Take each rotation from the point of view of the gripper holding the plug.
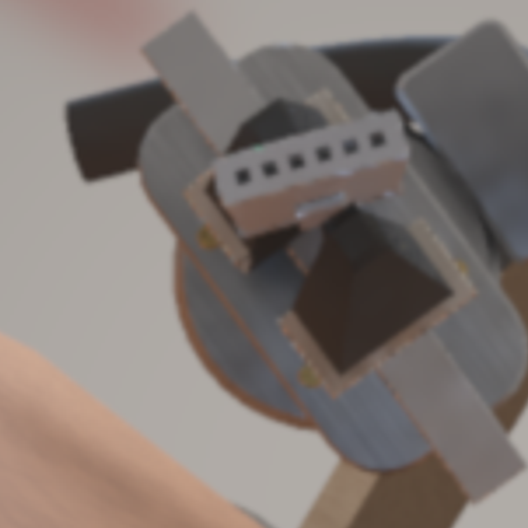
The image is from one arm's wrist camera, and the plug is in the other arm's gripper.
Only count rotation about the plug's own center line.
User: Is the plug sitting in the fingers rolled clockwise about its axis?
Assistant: No
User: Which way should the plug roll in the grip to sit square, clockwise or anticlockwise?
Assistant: Clockwise
